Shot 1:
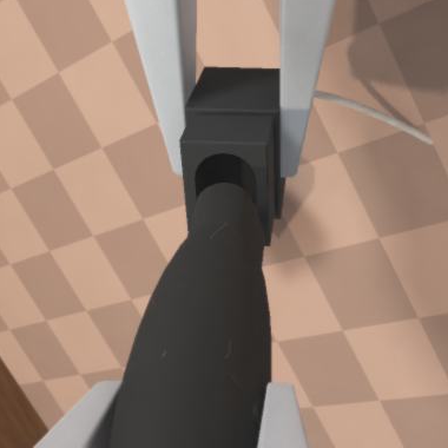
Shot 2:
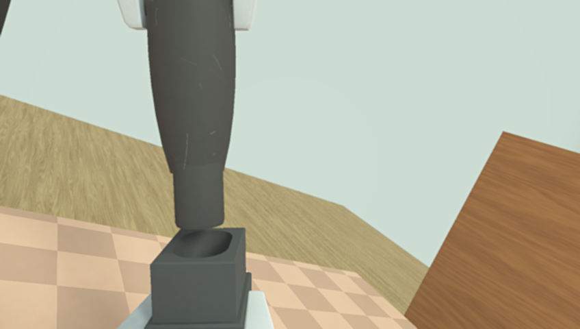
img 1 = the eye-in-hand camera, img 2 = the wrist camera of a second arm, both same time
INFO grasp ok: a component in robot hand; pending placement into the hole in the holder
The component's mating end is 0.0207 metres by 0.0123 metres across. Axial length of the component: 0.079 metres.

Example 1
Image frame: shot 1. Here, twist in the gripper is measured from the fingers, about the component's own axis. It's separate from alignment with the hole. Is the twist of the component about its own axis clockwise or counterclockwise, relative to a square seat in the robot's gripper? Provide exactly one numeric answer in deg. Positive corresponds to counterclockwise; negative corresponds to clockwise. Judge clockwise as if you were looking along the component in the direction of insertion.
15
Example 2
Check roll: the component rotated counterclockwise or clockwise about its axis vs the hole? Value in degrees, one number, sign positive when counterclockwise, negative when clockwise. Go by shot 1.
15
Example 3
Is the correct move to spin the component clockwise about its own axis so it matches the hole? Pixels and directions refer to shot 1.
Yes
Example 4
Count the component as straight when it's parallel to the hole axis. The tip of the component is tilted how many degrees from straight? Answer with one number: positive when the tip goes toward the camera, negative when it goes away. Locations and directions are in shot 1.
+3°
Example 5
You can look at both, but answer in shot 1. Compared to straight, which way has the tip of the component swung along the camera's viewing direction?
Toward the camera
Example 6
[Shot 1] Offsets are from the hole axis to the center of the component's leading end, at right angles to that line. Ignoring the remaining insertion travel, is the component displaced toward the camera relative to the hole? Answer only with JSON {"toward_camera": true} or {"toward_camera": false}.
{"toward_camera": false}
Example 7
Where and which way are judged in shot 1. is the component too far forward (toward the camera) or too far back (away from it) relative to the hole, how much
too far back, 2.3 mm
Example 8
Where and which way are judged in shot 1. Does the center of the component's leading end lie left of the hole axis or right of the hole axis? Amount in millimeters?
Right, 2.4 mm
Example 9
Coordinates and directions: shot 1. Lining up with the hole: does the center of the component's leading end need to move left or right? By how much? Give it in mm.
Left, 2.4 mm
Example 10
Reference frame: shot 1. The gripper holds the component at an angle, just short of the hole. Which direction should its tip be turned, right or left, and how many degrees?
Right, 2 degrees
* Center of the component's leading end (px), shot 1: [231, 219]
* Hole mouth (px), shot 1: [226, 196]
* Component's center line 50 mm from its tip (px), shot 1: [197, 407]
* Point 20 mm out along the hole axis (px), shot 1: [212, 248]
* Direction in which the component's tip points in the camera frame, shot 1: [-0.04, -0.52, 0.85]
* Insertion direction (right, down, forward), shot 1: [-0.02, -0.47, 0.88]
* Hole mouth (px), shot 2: [204, 242]
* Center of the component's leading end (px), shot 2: [199, 220]
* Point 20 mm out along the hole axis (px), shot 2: [202, 165]
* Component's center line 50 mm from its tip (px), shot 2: [191, 25]
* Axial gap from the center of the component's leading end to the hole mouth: 4.9 mm
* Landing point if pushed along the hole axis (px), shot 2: [199, 239]
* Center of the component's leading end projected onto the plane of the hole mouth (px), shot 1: [234, 207]
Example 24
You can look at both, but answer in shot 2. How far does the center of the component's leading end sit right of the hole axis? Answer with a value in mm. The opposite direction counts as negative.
-1.1
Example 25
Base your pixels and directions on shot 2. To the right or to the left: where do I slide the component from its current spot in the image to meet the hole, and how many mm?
To the right, 1.1 mm
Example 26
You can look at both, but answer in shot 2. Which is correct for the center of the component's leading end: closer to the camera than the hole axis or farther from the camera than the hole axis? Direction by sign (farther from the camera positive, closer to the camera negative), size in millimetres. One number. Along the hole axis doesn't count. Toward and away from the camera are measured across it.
3.2
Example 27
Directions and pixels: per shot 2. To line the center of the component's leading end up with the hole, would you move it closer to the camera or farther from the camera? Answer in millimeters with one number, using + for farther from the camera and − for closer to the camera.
-3.2
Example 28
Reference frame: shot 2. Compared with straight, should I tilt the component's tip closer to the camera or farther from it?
Farther from the camera.
